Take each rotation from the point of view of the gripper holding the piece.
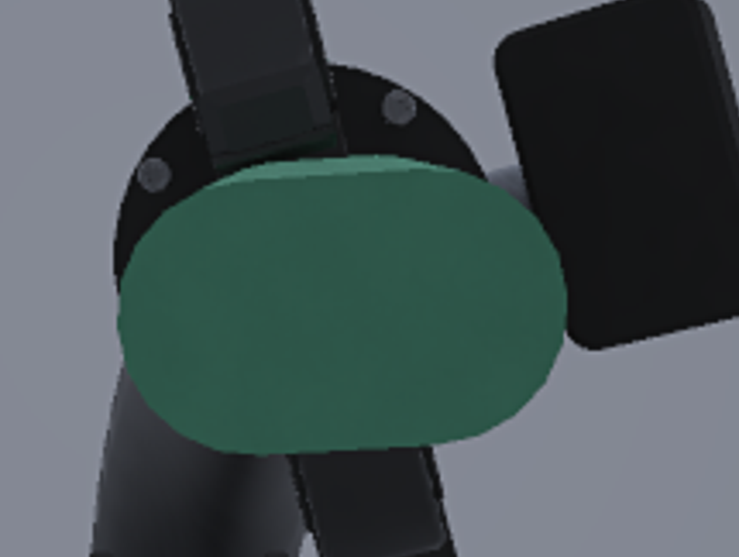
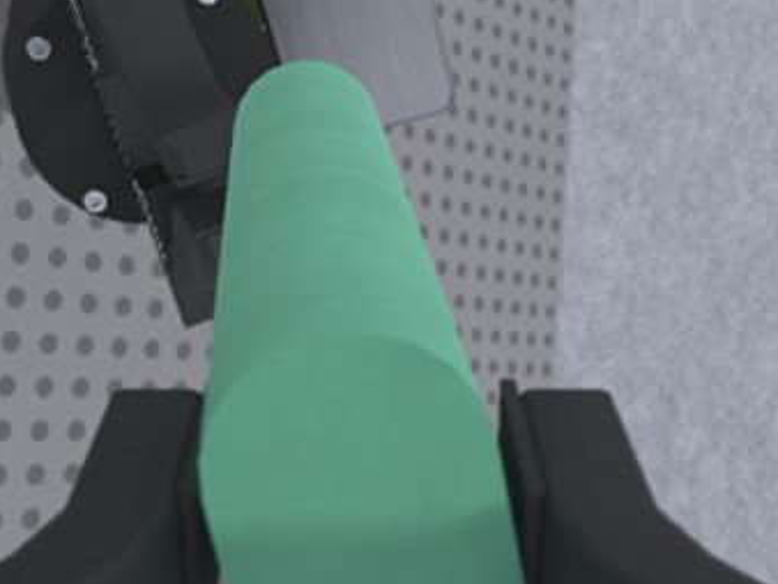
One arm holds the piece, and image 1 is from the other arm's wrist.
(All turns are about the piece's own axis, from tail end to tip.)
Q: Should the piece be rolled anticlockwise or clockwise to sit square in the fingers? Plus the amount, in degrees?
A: clockwise, 11 degrees
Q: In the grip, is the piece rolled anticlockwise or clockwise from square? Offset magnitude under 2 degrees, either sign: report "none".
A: anticlockwise
